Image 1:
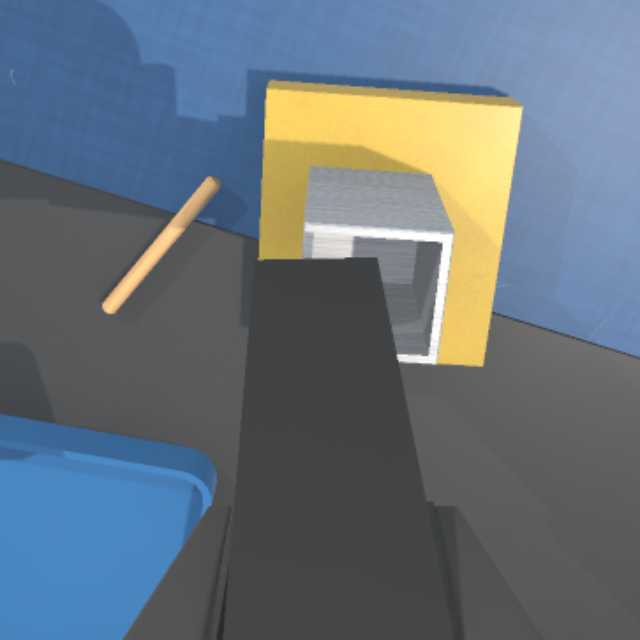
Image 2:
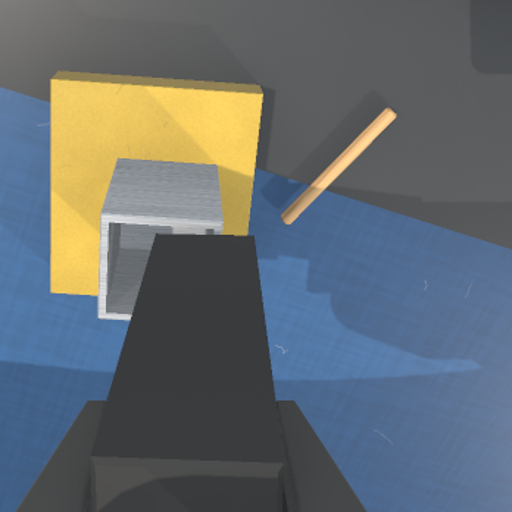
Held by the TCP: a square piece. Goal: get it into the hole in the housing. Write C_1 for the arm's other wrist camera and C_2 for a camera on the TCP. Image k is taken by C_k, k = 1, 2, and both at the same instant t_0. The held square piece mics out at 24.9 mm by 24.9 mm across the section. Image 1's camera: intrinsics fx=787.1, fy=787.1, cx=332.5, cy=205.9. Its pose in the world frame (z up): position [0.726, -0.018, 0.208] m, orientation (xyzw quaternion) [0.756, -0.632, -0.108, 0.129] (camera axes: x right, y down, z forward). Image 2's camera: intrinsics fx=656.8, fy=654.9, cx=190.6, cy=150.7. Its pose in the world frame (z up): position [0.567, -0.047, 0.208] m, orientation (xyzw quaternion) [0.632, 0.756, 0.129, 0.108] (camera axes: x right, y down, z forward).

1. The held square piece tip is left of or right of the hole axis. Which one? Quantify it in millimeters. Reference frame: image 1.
12.1 mm left

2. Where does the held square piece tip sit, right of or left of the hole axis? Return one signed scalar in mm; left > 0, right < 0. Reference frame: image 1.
+12.1

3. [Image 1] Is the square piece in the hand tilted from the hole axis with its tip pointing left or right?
left

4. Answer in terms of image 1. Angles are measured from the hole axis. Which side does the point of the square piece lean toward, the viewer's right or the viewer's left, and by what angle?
The viewer's left, 3°

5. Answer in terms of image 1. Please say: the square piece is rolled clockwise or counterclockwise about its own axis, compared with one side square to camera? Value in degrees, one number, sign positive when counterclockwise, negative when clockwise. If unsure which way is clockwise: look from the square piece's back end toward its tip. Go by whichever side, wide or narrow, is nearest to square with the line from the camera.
-2

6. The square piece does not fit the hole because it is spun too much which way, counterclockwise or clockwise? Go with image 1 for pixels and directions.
counterclockwise

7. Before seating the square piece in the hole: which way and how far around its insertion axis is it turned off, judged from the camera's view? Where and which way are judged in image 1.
counterclockwise 4°

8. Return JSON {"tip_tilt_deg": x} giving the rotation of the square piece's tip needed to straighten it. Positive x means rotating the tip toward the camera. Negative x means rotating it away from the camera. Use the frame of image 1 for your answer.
{"tip_tilt_deg": -7}

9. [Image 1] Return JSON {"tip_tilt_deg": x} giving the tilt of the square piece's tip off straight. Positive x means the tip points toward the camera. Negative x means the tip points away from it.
{"tip_tilt_deg": 7}
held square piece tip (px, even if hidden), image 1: (316, 308)
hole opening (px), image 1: (372, 296)
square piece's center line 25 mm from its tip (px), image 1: (320, 384)
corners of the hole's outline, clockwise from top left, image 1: (313, 233), (443, 242), (428, 356), (305, 348)
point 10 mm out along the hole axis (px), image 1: (375, 318)
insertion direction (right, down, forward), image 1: [0.00, -0.33, 0.94]
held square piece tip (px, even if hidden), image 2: (204, 279)
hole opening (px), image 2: (158, 272)
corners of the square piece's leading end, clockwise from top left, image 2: (159, 235), (251, 237), (248, 321), (159, 319)
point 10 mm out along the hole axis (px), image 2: (156, 292)
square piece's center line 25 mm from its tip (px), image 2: (201, 325)
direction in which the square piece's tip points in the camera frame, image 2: [0.05, -0.22, 0.97]
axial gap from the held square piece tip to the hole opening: 4.5 mm
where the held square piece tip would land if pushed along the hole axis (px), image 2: (204, 270)
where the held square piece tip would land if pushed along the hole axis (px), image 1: (316, 298)
